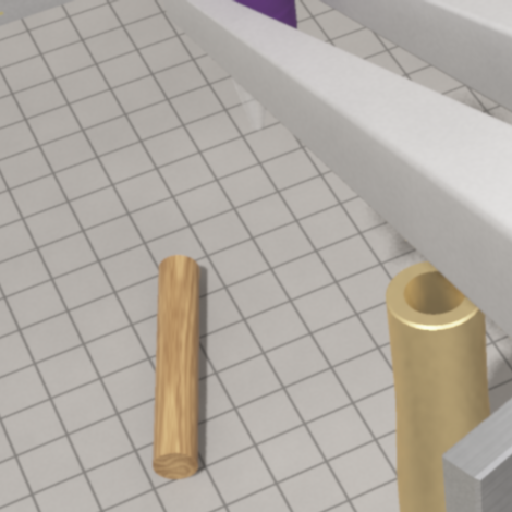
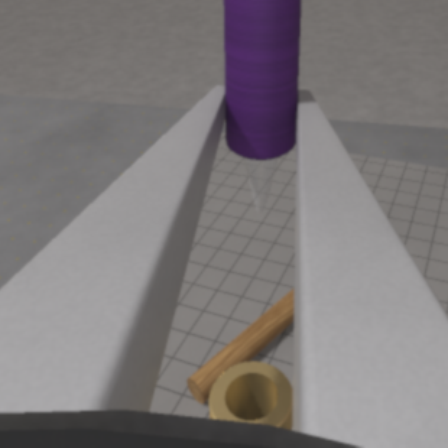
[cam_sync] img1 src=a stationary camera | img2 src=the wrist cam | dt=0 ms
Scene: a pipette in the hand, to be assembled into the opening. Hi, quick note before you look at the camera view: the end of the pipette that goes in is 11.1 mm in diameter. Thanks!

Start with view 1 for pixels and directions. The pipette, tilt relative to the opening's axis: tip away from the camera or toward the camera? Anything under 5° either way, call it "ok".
ok

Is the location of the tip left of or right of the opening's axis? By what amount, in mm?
Left, 29 mm

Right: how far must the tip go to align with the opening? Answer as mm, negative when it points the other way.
29

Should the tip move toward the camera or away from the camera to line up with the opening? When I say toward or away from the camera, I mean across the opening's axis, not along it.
Toward
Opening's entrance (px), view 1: (434, 292)
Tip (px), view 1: (258, 126)
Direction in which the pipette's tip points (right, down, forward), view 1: [-0.02, 0.66, 0.75]
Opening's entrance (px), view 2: (251, 395)
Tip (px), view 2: (260, 209)
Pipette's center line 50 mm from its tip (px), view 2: (262, 42)
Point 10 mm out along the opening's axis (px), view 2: (251, 360)
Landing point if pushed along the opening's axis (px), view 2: (259, 259)
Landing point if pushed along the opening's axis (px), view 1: (269, 195)
